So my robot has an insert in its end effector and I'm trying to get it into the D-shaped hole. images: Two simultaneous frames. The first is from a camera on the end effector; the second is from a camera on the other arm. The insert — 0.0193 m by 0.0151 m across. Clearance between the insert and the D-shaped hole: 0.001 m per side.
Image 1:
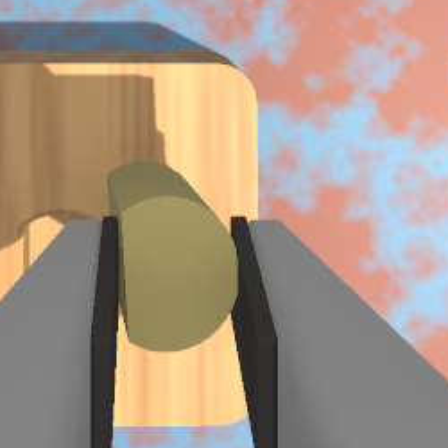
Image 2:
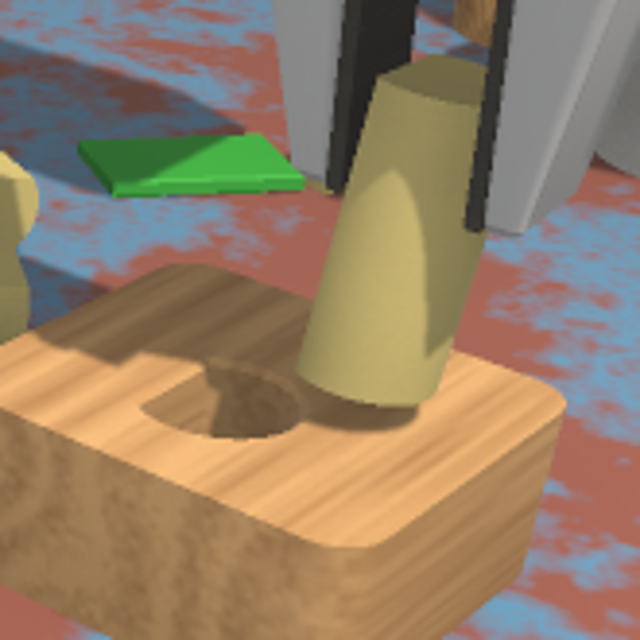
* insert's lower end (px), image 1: (143,221)
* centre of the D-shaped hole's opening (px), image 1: (61,280)
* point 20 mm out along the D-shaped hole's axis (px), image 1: (54,319)
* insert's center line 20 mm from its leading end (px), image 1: (154,245)
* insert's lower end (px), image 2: (361,370)
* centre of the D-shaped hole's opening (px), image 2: (218,396)
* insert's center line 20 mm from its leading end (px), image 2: (405,224)
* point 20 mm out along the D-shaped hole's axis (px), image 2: (241,253)
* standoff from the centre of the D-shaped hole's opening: 0.52 cm
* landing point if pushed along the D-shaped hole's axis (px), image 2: (353,406)
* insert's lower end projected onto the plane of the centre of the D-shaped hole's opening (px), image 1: (142,214)
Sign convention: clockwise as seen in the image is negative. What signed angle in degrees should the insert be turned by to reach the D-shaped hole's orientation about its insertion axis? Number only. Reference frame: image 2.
-3.4
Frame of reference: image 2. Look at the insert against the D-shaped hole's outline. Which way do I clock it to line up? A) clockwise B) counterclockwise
A
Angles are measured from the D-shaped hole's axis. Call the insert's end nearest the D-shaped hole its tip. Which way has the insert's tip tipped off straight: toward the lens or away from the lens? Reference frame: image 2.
Toward the lens, by 1.6°.
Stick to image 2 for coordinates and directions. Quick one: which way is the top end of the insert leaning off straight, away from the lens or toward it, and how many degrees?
Away from the lens, 1.6°
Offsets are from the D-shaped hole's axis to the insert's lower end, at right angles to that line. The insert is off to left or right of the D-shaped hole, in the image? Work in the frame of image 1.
Right
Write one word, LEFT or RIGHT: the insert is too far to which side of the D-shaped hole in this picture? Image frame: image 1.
RIGHT
